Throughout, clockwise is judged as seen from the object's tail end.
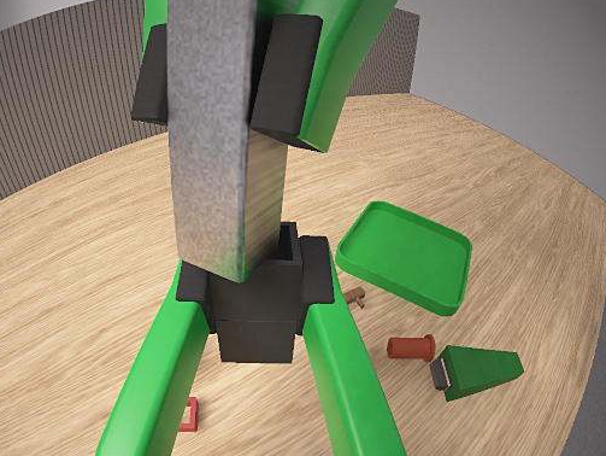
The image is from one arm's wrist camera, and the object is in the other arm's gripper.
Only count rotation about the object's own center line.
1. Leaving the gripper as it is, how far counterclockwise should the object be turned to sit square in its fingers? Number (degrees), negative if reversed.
3.2
